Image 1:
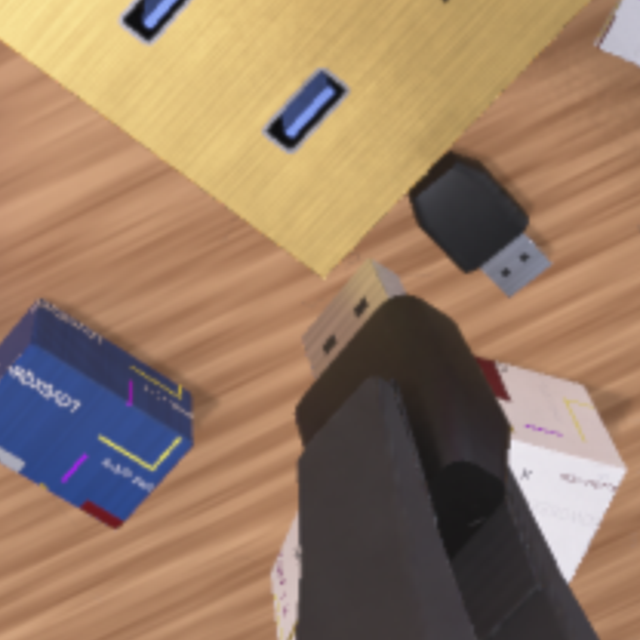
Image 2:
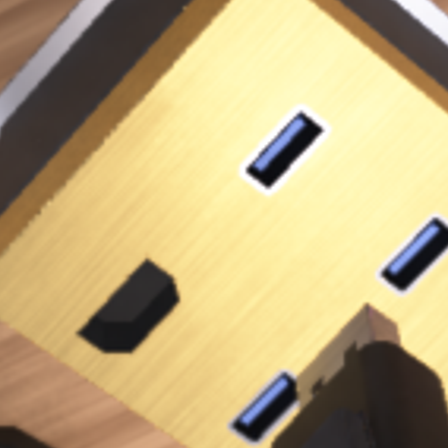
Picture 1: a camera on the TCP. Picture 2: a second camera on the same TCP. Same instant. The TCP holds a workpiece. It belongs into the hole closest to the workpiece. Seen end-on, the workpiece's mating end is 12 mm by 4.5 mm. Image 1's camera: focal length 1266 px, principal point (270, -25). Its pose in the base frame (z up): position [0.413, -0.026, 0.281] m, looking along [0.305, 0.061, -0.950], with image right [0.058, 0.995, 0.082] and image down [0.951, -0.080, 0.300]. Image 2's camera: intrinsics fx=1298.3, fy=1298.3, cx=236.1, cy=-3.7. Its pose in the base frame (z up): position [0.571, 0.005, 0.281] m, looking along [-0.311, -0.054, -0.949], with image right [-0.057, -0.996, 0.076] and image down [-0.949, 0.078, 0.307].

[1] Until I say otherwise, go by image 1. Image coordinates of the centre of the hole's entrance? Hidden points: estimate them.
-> (305, 110)

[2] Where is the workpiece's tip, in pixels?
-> (349, 306)

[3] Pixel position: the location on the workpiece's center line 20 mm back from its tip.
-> (396, 422)

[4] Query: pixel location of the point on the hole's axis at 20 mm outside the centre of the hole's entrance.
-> (322, 170)

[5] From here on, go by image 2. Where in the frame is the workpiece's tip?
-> (346, 350)

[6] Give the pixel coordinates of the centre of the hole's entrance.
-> (284, 150)

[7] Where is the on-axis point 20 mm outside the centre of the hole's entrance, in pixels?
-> (301, 214)

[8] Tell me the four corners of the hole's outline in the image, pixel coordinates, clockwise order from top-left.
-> (300, 108), (327, 129), (268, 191), (241, 170)

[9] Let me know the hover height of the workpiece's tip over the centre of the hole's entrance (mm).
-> 52.3 mm

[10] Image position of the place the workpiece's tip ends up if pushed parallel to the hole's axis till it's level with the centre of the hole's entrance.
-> (290, 147)

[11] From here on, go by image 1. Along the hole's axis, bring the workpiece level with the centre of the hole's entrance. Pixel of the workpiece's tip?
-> (299, 113)

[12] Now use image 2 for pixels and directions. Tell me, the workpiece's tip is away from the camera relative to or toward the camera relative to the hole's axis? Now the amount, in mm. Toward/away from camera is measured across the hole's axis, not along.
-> toward, 0.1 mm

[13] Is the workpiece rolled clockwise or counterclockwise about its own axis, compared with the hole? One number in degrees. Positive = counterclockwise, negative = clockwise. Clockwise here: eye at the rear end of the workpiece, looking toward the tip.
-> 2.7

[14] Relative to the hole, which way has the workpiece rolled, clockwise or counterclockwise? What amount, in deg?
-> counterclockwise, 2.7°

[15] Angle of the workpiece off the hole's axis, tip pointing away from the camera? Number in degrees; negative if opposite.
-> 1.9

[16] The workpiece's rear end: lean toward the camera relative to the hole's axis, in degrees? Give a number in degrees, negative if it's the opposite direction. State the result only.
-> 1.9

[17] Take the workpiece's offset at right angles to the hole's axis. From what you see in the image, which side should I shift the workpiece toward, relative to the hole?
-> The left

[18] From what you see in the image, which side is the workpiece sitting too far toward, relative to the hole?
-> The right

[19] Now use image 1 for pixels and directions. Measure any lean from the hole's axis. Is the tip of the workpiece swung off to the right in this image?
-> No.

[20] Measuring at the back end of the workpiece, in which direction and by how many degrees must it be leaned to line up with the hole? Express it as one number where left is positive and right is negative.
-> +4.6°

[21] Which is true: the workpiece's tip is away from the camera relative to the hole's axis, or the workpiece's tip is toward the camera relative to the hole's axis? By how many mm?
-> away, 0.2 mm
